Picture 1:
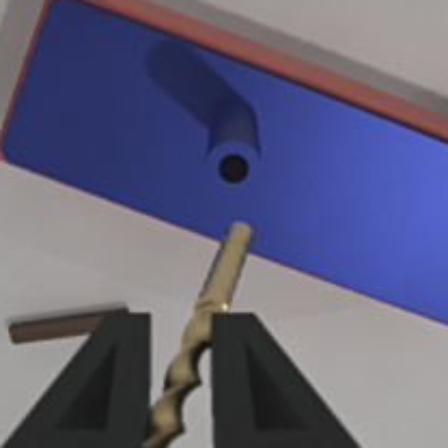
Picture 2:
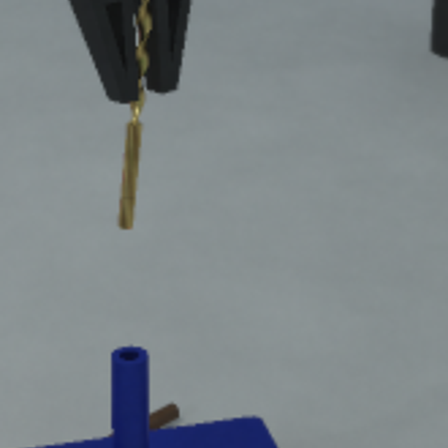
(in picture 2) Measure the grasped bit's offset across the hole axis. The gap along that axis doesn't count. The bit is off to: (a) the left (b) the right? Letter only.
a
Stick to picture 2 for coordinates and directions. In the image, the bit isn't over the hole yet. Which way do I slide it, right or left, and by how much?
Right, 0.7 mm
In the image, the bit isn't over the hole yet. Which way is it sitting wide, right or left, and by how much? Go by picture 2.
Left, 0.7 mm
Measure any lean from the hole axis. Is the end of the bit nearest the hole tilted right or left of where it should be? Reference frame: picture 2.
left
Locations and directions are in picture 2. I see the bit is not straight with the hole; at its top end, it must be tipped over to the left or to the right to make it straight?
It must be tipped to the left.
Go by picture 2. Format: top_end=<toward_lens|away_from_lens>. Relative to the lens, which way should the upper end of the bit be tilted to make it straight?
top_end=toward_lens
